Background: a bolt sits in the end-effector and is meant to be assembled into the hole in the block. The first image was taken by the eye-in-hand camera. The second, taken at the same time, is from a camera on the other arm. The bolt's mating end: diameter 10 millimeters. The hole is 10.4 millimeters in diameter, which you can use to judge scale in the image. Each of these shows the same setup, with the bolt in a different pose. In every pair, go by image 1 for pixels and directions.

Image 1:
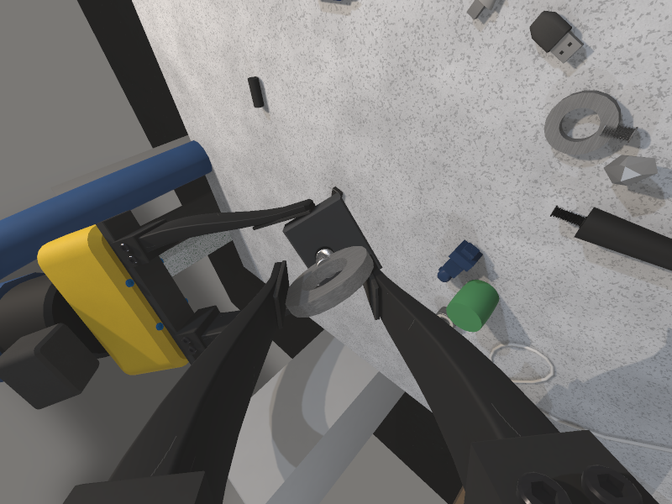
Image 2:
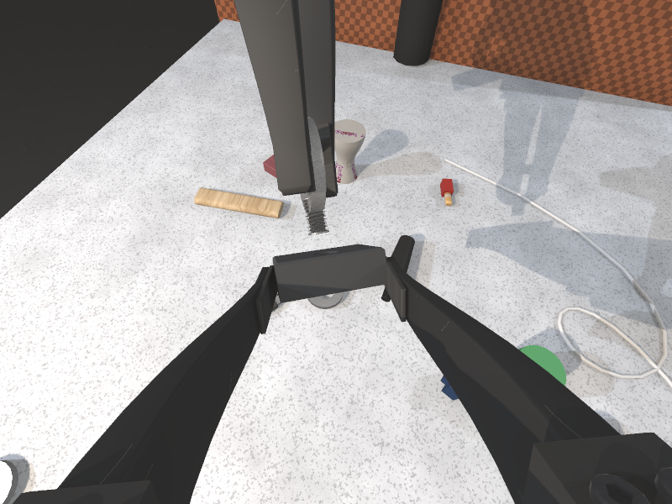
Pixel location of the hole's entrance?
(325, 255)

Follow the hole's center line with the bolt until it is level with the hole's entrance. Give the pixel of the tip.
(324, 252)

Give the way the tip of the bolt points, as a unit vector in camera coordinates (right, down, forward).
[-0.06, -0.30, 0.95]

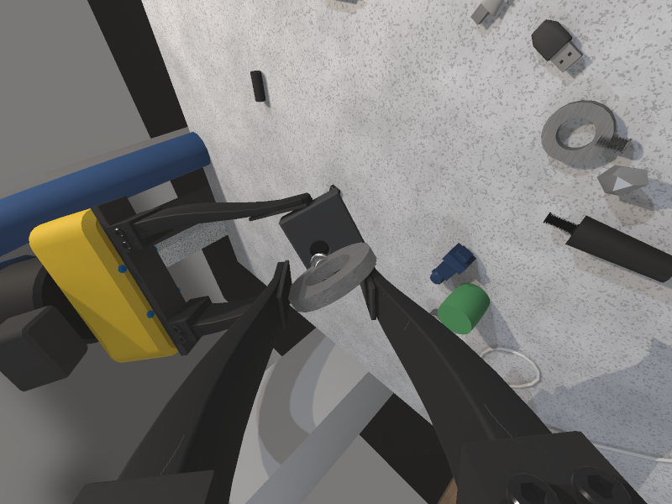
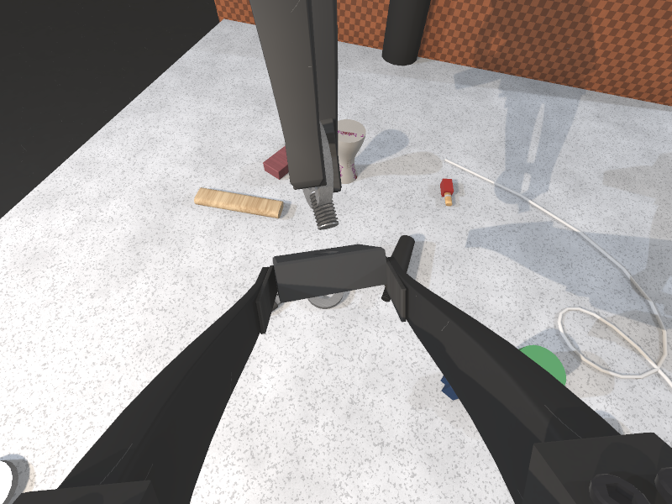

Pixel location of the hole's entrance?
(319, 250)

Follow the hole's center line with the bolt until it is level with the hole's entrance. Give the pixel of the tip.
(319, 254)

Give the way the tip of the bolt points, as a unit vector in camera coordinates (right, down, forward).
[-0.20, -0.16, 0.97]
